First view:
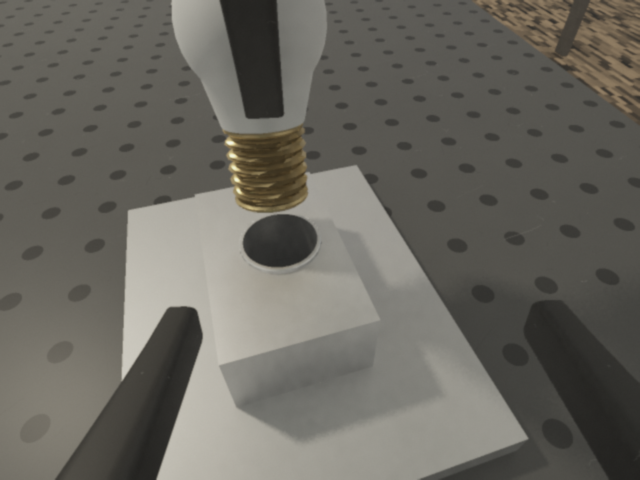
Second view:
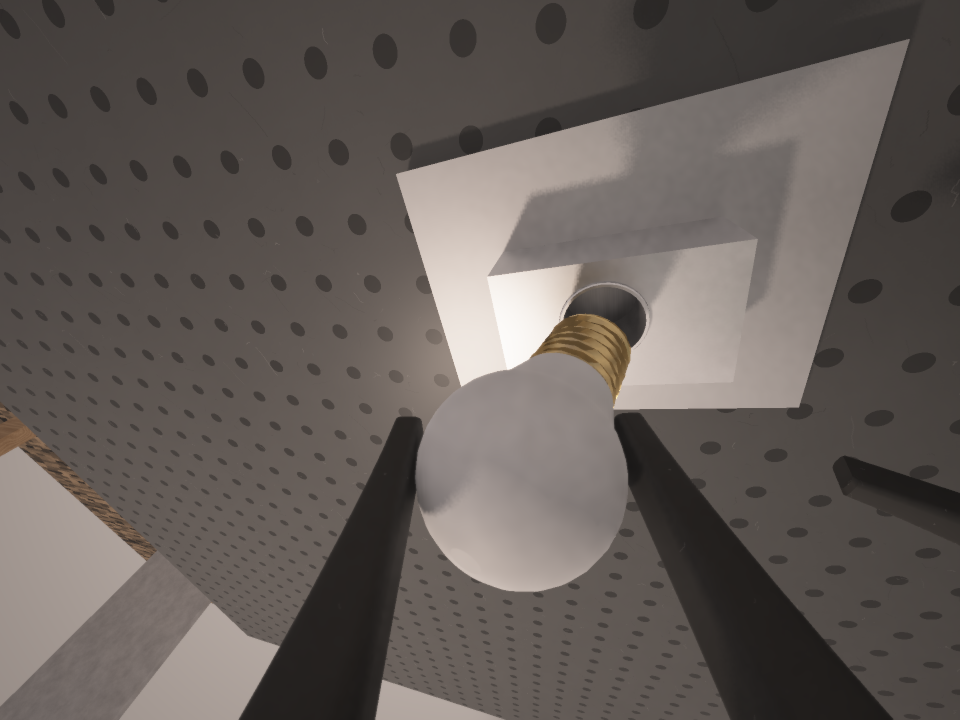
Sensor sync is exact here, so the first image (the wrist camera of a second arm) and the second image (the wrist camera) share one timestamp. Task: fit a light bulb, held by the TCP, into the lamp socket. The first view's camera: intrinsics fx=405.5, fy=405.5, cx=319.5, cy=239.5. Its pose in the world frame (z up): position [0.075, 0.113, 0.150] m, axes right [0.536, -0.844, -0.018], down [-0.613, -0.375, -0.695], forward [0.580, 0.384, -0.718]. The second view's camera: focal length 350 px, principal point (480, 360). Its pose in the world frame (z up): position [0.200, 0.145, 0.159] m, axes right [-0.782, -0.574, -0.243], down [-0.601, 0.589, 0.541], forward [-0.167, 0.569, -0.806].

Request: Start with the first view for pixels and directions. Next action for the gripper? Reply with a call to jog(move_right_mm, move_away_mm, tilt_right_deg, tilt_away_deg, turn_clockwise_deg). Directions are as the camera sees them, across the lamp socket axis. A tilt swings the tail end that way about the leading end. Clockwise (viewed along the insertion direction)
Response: jog(1.0, -4.8, -1, -16, 0)
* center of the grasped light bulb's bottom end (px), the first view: (272, 197)
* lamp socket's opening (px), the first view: (280, 239)
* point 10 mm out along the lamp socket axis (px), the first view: (277, 219)
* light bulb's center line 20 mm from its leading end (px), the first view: (265, 140)
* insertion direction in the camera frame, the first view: [0.02, 0.70, 0.72]
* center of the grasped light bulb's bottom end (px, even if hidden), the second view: (588, 349)
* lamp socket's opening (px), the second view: (603, 324)
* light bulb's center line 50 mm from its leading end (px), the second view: (524, 459)
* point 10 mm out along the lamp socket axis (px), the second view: (604, 338)
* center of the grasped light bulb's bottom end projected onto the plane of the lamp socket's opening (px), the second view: (588, 326)
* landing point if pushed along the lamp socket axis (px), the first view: (276, 230)
